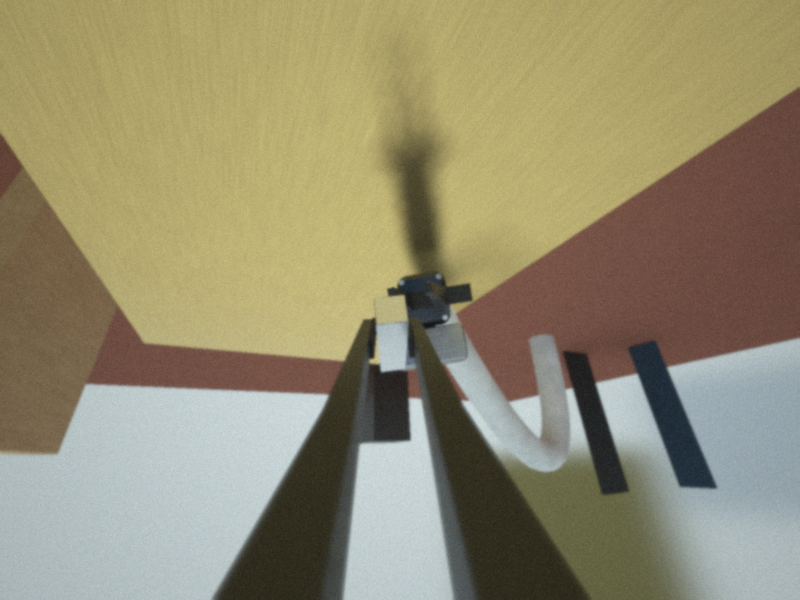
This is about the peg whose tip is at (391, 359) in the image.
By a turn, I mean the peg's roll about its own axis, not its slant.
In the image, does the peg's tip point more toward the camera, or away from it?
Away
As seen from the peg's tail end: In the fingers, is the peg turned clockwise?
No
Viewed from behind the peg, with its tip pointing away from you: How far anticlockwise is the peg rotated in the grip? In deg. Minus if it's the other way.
5
